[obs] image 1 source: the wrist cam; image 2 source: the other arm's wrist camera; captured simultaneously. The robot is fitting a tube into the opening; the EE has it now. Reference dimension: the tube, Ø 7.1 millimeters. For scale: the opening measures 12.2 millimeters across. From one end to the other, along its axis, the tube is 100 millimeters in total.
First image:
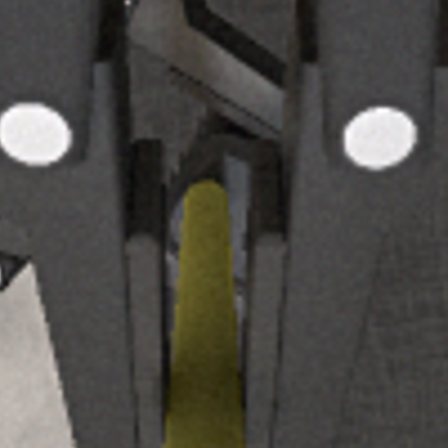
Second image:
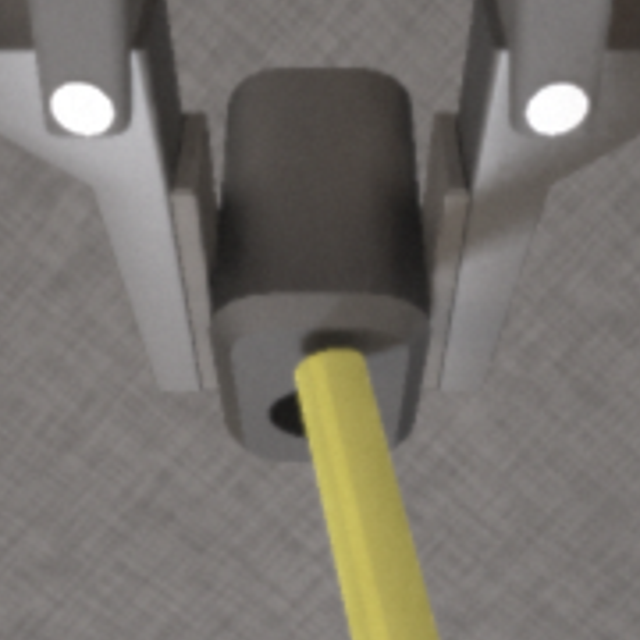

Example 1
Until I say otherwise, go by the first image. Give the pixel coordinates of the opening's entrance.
(281, 242)

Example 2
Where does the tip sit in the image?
(206, 203)

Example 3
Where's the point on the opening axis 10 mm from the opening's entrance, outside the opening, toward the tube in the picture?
(276, 270)

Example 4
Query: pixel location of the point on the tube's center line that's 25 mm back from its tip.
(206, 248)

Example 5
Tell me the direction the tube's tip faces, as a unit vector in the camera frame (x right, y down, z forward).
[-0.01, -0.41, 0.91]

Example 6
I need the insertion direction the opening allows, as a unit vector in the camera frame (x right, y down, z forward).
[0.11, -0.55, 0.83]

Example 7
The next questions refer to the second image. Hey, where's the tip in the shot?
(329, 368)

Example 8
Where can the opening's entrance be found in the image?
(322, 415)

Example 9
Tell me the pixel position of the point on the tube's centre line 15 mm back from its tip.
(364, 510)

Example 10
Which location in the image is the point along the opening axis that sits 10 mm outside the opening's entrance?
(322, 497)

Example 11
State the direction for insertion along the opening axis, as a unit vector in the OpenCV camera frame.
[0.00, -0.82, 0.57]

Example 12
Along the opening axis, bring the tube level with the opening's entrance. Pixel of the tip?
(329, 349)

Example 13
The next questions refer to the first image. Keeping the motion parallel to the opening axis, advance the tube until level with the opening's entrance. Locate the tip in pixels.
(208, 197)

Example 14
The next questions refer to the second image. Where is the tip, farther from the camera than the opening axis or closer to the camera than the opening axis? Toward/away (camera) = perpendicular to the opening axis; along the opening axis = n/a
closer

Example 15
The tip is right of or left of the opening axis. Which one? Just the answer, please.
right

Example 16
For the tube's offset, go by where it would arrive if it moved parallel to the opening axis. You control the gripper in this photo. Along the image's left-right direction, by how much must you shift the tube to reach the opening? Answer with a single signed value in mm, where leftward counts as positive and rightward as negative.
+0.9 mm

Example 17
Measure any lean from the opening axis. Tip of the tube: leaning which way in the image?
Left

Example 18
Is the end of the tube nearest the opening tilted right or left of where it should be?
left

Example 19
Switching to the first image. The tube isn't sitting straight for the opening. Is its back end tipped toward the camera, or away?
Toward
